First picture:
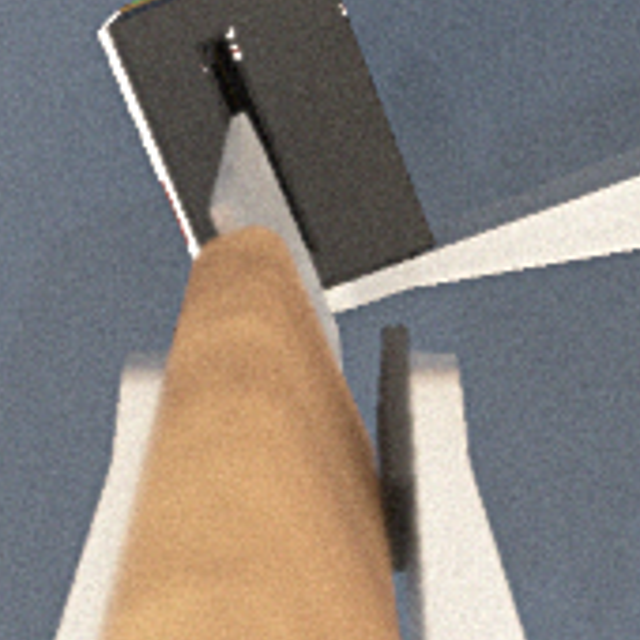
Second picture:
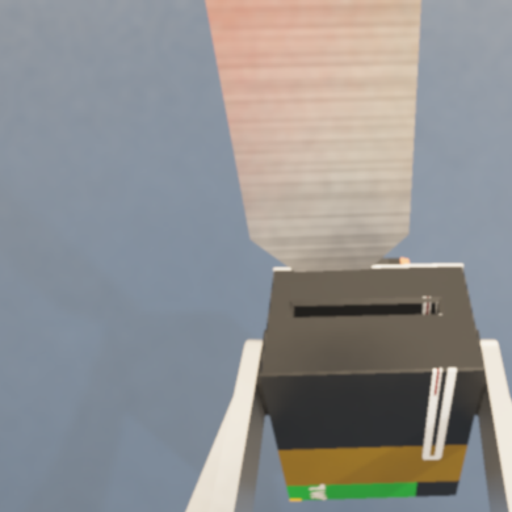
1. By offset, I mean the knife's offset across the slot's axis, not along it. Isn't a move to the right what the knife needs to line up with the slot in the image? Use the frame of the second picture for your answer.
Yes
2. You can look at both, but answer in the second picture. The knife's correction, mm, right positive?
6 mm
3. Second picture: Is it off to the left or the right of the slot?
left
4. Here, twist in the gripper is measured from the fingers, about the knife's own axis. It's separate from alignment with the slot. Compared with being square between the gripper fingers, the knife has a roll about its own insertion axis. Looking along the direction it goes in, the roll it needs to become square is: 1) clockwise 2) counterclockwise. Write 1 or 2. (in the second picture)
1
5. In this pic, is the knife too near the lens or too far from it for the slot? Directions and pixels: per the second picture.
Too near
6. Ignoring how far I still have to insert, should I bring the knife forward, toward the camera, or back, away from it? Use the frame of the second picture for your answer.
I should bring it back.
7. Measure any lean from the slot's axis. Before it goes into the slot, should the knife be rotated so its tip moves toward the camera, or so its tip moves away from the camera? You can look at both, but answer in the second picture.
It should be rotated so its tip moves away from the camera.
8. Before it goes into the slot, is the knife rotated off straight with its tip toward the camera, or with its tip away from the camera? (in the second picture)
It's rotated with its tip toward the camera.
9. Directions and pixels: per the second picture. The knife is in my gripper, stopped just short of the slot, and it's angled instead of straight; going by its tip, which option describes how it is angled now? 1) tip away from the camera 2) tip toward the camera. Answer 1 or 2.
2
